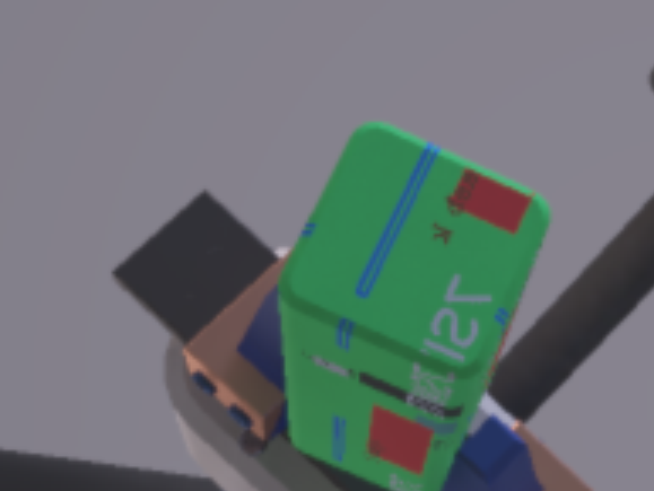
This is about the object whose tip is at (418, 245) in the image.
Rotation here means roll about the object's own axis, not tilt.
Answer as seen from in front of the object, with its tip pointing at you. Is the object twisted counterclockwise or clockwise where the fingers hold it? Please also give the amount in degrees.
counterclockwise, 20°

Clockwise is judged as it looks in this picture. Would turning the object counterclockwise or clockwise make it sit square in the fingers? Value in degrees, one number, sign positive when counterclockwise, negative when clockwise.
-20

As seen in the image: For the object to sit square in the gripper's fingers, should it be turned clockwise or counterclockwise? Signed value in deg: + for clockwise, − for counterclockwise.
20
